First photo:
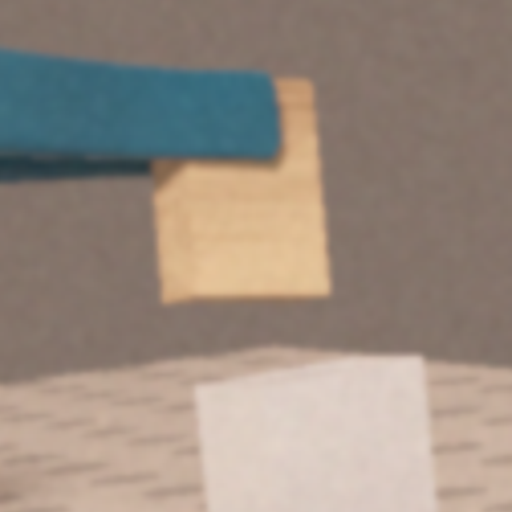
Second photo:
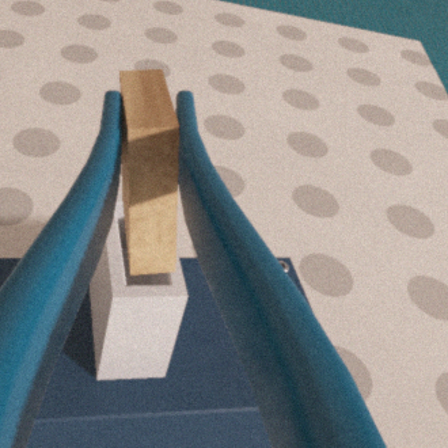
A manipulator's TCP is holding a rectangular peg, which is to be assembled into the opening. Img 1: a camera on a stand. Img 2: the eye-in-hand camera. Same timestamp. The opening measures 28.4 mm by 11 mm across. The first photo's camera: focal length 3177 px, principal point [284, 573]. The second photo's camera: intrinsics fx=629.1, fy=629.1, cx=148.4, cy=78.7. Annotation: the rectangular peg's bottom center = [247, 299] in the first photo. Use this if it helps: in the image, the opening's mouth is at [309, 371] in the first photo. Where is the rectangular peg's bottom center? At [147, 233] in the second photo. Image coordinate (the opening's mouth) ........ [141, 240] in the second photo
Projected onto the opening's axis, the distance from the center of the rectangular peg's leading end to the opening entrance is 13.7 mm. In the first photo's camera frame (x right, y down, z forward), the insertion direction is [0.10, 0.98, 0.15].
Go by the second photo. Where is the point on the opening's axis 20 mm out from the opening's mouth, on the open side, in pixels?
[153, 184]
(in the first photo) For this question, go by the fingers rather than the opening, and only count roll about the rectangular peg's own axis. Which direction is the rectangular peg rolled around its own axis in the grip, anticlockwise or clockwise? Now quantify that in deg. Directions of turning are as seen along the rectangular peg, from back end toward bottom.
anticlockwise, 6°
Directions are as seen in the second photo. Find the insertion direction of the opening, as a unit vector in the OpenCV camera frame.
[-0.16, 0.84, 0.52]
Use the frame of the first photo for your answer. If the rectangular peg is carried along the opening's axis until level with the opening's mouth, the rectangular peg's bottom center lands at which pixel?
[255, 379]
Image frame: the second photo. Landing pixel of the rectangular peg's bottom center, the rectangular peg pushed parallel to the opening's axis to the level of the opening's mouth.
[138, 271]
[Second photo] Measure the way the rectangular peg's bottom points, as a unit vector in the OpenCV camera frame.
[0.00, 0.90, 0.43]
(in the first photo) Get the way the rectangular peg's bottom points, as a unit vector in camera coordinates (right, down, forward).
[0.08, 1.00, -0.04]
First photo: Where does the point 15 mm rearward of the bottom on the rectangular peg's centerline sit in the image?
[239, 211]
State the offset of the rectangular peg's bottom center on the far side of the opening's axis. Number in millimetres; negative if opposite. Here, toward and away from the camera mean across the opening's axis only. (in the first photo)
-4.9
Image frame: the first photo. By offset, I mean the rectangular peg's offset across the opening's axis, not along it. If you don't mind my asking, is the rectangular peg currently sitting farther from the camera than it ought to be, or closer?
closer
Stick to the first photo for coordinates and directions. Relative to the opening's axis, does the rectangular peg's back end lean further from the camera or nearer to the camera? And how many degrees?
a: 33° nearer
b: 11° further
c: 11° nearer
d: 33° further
b
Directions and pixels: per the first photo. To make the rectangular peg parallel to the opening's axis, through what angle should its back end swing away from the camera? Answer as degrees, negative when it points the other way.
-11
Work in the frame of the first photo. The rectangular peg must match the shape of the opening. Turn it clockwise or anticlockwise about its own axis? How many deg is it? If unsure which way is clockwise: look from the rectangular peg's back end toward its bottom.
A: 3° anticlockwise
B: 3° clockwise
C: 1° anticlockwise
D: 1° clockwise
A
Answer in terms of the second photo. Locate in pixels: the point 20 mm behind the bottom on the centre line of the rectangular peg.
[146, 162]
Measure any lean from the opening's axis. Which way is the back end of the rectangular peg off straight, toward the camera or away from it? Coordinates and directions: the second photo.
Away from the camera, by 5°.
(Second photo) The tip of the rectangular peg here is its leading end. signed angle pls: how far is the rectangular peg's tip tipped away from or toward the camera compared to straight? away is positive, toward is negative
-5°
